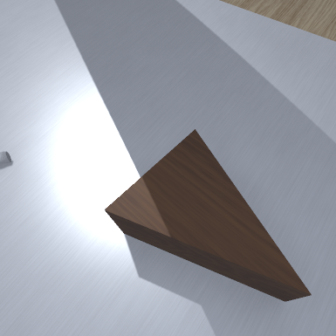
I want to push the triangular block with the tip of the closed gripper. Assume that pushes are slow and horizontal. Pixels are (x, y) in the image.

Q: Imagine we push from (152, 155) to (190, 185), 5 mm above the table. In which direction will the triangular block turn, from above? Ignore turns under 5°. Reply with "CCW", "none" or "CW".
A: CW

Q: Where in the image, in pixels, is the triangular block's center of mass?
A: (198, 216)

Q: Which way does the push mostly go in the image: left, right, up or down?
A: right
